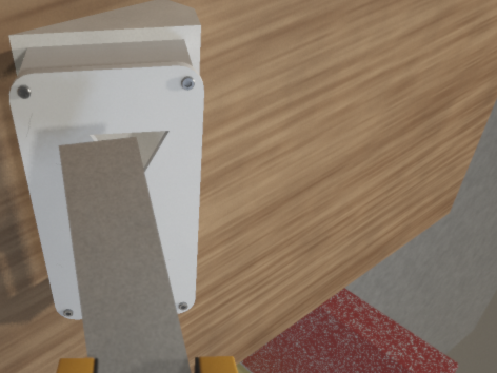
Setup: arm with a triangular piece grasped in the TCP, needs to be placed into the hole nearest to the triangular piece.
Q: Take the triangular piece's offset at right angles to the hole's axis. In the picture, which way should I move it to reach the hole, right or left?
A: right
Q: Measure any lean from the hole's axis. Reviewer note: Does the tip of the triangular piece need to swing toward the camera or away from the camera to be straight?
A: The tip needs to swing 19° away from the camera.
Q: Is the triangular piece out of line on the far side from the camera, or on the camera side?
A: On the camera side, 14.0 mm.
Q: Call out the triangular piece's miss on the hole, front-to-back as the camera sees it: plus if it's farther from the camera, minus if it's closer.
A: -14.0 mm
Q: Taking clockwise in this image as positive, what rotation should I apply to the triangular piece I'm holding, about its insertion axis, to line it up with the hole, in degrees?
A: -2°
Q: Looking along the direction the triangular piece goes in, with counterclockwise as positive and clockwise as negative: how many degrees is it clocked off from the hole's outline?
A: -2°
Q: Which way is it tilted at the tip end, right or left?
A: left
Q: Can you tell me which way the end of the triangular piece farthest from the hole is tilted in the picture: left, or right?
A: Right
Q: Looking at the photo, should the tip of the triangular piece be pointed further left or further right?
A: It should be pointed further right.
